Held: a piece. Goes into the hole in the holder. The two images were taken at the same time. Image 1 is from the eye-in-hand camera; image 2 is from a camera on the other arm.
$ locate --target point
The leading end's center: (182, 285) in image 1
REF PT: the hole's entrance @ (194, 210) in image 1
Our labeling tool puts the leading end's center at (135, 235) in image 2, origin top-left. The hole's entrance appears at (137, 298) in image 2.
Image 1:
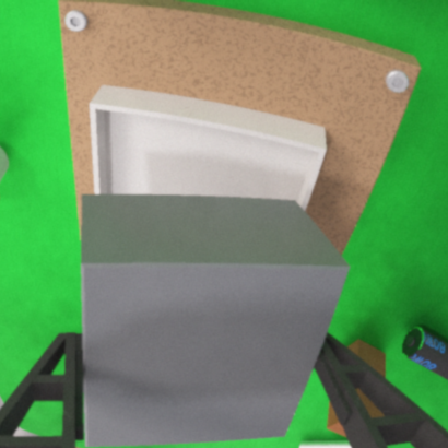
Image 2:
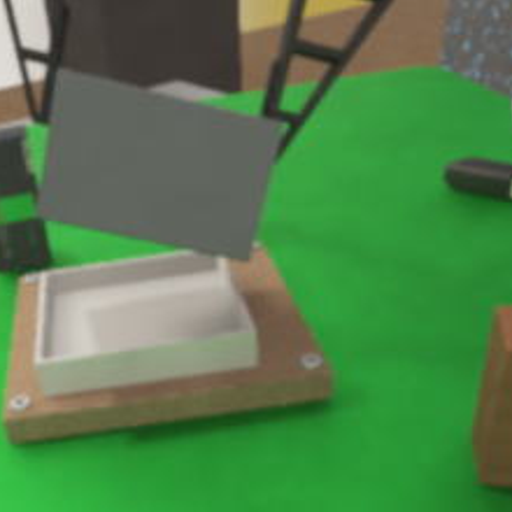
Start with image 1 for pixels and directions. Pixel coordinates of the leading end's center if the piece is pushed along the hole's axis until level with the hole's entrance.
(197, 229)
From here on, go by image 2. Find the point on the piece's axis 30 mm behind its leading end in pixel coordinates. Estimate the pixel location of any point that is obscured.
(156, 127)
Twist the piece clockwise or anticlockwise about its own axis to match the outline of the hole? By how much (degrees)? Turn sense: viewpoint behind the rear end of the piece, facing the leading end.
0.0°
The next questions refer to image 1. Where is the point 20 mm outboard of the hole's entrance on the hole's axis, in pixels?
(181, 255)
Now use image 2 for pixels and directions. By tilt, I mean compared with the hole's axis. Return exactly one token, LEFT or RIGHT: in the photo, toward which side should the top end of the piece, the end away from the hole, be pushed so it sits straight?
LEFT
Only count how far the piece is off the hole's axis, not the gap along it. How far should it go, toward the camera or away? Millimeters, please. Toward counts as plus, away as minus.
-8.0 mm
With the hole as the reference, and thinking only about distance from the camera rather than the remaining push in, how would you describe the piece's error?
Closer to the camera than the target
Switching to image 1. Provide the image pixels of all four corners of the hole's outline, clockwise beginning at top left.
(95, 108), (319, 152), (268, 294), (102, 255)
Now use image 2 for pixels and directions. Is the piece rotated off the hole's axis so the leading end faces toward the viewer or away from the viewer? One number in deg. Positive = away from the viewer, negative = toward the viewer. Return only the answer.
-18.6
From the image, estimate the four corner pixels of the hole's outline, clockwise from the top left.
(45, 273), (216, 248), (250, 329), (40, 360)
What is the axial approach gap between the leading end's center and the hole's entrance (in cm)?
2.43 cm
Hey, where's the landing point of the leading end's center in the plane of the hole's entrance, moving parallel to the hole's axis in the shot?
(144, 308)
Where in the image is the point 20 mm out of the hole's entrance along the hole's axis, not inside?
(129, 240)
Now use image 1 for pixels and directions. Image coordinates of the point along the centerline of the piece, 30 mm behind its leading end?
(202, 355)
